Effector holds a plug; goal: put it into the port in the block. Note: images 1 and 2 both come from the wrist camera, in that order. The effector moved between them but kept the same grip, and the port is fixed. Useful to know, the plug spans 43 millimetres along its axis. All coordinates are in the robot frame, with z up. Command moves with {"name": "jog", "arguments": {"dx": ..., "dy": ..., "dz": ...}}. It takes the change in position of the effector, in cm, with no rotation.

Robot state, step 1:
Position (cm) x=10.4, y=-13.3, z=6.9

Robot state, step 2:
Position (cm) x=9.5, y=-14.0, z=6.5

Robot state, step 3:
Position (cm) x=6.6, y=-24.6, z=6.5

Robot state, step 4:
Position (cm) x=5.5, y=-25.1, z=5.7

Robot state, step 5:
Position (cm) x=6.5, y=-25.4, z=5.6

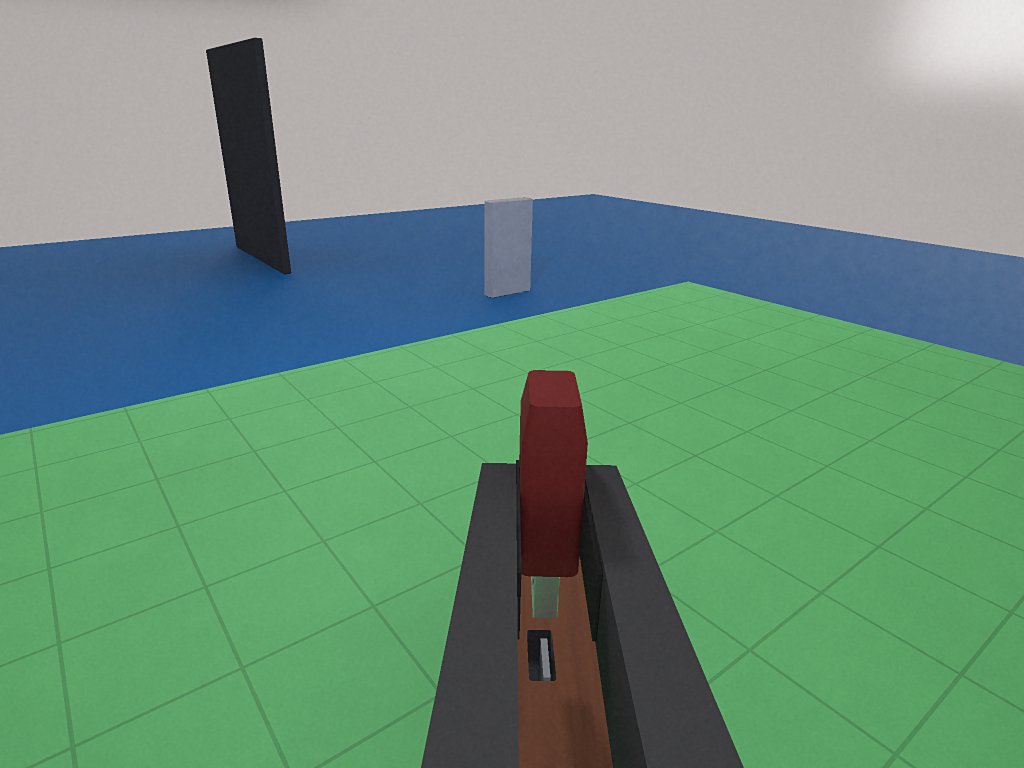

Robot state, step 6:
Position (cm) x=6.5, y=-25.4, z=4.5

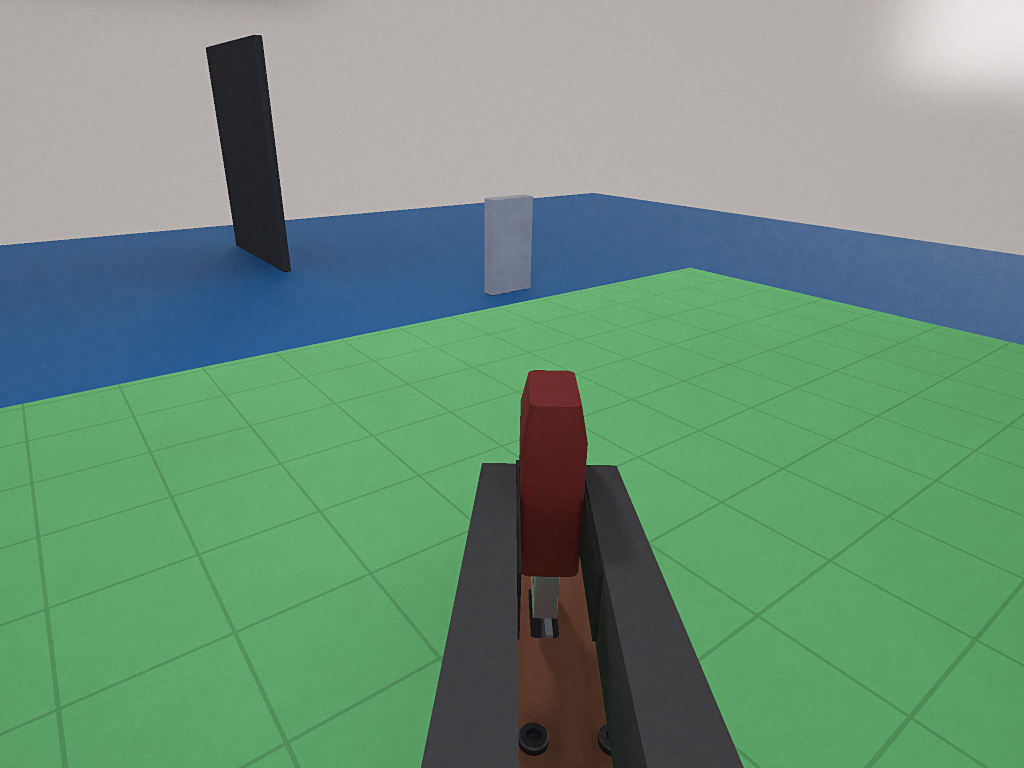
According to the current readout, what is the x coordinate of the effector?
6.5 cm
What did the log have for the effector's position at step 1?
x=10.4, y=-13.3, z=6.9
